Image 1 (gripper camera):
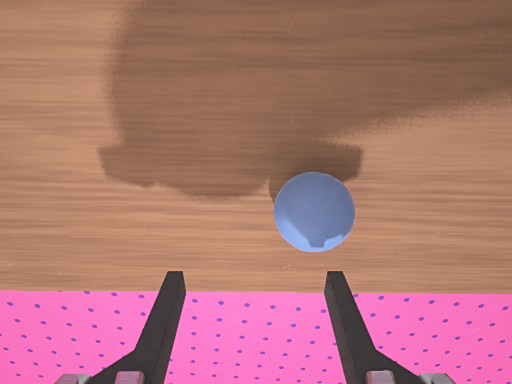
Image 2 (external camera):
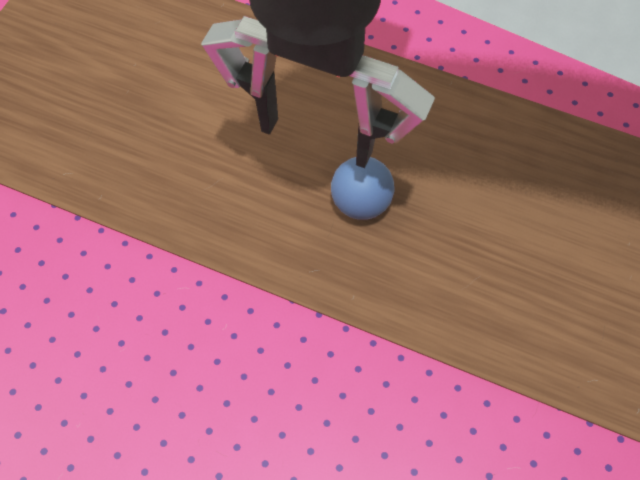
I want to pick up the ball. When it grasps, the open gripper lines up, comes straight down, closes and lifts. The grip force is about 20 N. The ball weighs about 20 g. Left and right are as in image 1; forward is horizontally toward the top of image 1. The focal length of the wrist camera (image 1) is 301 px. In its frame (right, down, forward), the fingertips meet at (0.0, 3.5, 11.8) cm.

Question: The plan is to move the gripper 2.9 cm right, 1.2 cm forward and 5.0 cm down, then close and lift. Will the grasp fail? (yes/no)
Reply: no
